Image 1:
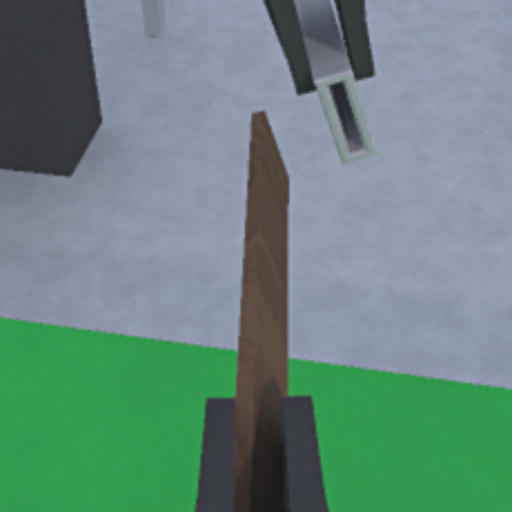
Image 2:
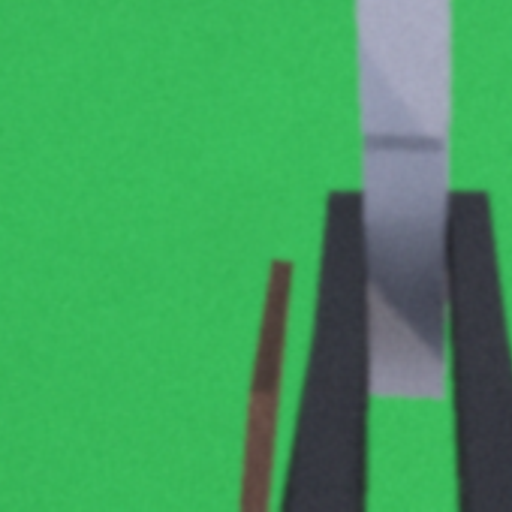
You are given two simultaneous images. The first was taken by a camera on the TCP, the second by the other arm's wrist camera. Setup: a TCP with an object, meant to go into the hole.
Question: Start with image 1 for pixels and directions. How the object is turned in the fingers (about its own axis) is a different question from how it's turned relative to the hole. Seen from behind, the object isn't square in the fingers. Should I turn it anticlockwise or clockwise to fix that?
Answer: clockwise

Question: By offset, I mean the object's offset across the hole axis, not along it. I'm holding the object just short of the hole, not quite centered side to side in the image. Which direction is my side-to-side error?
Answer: Leftward.

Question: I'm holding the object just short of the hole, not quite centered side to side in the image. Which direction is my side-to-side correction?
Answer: Rightward.

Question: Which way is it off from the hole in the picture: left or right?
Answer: Left

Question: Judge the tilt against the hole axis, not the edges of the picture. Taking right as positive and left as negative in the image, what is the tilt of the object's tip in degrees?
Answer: 7.2°

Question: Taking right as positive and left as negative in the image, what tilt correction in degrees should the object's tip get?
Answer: -7.2°

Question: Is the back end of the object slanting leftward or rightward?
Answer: It slants leftward.
